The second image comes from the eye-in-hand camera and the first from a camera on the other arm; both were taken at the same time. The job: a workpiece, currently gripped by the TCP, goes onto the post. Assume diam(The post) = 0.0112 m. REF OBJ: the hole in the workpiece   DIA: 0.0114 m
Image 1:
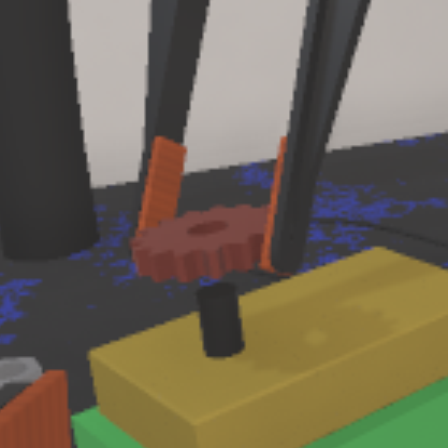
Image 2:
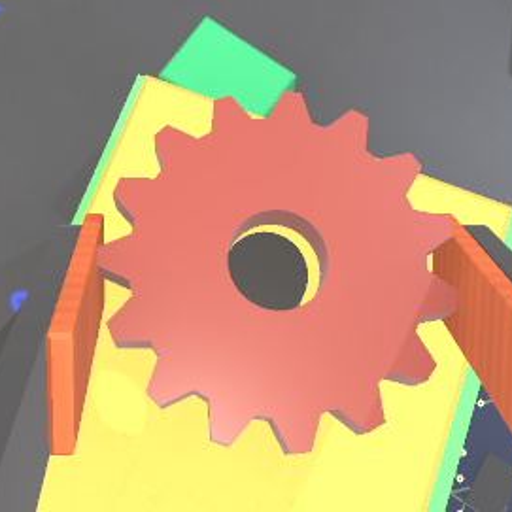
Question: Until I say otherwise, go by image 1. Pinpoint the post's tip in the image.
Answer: (216, 290)
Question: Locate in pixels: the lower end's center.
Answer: (212, 253)
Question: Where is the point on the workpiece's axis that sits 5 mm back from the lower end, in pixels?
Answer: (209, 236)
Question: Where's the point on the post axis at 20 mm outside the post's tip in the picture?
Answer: (206, 220)
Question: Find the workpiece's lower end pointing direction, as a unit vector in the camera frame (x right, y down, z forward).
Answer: [0.11, 0.95, 0.30]
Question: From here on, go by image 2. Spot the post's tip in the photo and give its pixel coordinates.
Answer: (264, 274)
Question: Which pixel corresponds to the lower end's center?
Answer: (272, 271)
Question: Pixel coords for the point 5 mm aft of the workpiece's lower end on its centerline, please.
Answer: (275, 263)
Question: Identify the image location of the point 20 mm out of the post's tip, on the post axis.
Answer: (269, 242)
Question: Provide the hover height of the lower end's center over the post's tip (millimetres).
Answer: 10.0 mm
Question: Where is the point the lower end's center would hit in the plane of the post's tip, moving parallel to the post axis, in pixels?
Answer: (269, 285)
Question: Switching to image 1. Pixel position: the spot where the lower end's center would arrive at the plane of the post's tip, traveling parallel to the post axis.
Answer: (217, 288)
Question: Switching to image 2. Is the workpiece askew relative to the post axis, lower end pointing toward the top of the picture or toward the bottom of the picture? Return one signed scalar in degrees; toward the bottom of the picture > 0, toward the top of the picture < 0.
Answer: +1
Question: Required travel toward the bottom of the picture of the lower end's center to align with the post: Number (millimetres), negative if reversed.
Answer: -1.4
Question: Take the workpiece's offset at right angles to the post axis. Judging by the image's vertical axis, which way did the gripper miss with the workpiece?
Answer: Down
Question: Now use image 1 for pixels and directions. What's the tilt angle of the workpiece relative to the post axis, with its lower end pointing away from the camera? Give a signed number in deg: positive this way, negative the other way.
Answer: -1
